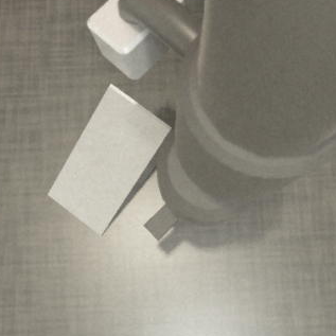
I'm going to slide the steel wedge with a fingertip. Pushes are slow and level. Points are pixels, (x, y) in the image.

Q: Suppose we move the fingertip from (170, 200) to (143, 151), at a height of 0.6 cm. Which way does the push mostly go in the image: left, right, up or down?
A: up

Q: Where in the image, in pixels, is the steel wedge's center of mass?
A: (118, 152)

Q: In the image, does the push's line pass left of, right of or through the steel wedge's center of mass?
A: Right of it

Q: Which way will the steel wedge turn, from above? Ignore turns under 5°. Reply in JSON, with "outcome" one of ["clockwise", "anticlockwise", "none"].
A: {"outcome": "anticlockwise"}
